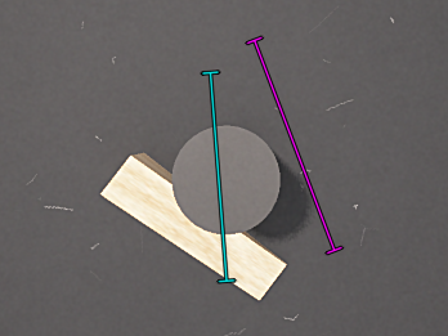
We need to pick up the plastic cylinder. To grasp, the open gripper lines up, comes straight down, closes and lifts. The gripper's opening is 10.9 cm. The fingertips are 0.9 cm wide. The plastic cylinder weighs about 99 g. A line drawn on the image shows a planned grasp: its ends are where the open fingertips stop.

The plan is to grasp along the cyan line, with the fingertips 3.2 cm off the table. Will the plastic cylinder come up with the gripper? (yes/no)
yes
